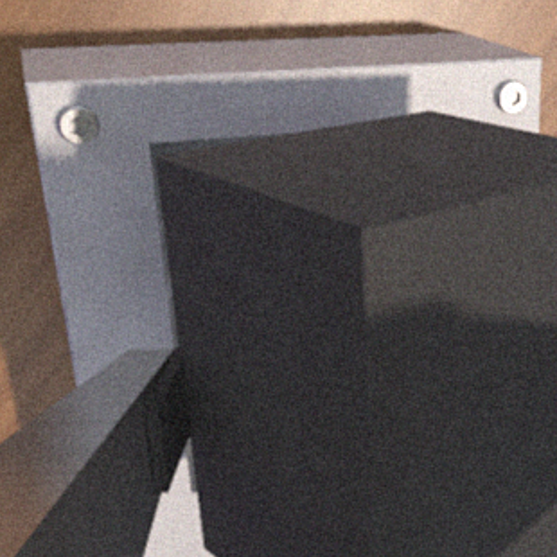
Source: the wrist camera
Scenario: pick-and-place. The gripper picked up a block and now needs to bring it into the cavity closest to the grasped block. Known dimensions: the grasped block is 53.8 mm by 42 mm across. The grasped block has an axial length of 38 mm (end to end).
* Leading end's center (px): (317, 324)
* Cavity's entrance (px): (318, 311)
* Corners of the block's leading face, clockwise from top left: (153, 155), (428, 110), (432, 442), (202, 547)
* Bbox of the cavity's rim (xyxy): [148, 121, 450, 493]
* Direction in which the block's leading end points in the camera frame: [-0.70, -0.29, 0.65]
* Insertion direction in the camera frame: [-0.41, -0.38, 0.83]
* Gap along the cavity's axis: 15.2 mm
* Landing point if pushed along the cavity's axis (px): (291, 287)
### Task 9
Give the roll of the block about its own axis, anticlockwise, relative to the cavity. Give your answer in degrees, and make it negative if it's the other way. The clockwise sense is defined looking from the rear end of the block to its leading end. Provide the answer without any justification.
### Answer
0
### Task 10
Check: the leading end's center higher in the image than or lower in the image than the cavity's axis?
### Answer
Higher
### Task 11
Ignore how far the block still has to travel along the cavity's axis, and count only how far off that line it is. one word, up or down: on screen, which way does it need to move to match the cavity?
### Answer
down
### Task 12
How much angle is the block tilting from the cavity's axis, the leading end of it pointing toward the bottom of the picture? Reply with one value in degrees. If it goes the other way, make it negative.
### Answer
0
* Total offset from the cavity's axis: 6.0 mm
